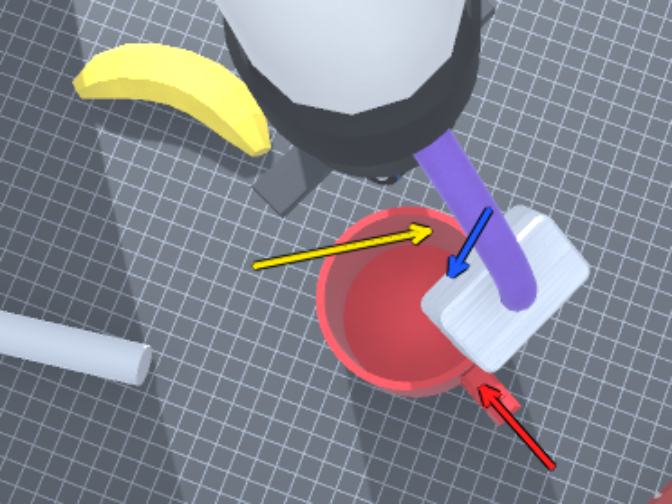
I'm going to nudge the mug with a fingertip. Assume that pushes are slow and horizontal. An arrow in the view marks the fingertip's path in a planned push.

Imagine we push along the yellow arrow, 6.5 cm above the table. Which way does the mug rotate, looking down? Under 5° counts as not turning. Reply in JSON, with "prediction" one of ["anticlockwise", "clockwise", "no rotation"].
{"prediction": "clockwise"}
